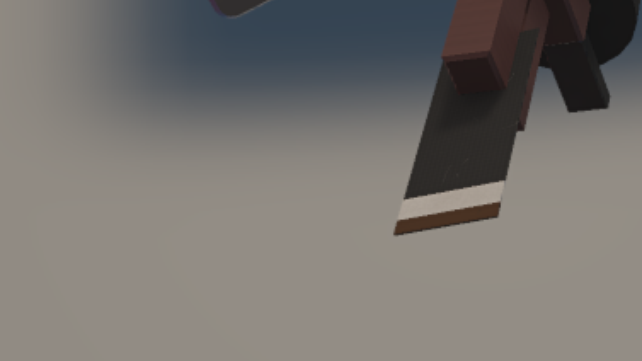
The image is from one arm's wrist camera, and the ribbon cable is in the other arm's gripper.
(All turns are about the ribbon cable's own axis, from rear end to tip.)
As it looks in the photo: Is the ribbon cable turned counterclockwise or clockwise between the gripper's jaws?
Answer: counterclockwise

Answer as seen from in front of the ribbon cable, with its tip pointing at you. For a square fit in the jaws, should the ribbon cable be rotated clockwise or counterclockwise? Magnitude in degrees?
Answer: clockwise, 7 degrees
